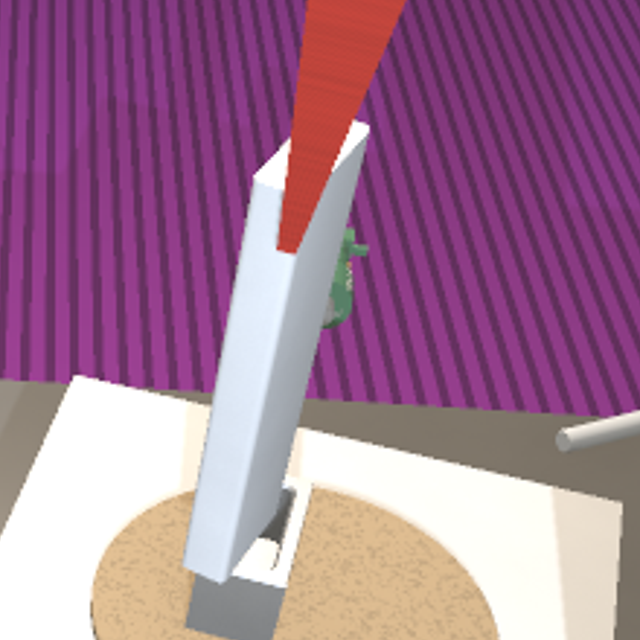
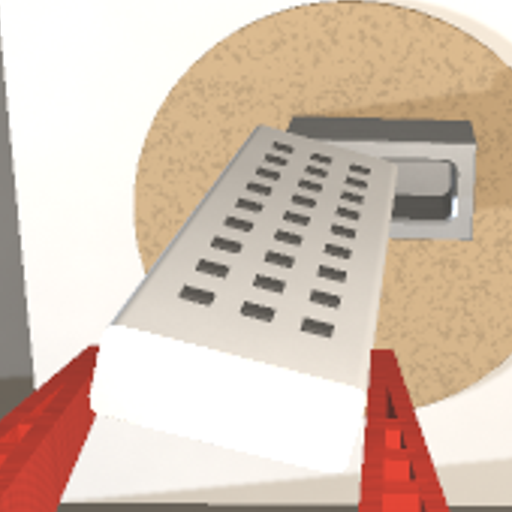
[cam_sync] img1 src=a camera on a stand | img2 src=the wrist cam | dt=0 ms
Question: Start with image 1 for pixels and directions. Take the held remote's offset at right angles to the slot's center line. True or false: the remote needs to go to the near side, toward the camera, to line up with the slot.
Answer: False
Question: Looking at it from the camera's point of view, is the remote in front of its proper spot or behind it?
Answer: front
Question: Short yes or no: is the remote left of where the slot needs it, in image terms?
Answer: Yes
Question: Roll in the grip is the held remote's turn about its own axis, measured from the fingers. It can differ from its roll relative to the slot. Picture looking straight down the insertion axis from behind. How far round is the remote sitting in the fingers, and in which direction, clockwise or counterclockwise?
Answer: 14.6° clockwise
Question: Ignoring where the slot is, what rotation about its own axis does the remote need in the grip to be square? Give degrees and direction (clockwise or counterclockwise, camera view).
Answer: 14.6° counterclockwise
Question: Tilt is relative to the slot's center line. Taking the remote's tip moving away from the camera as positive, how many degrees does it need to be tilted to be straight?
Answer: -1.6°
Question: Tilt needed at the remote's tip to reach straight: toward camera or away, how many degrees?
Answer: Toward, 1.6°
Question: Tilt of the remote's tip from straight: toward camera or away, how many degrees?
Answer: Away, 1.6°
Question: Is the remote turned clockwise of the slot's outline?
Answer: Yes.
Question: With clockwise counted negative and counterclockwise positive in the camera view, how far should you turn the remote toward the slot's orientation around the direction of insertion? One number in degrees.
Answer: +14.6°
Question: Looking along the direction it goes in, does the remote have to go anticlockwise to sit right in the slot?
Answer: Yes
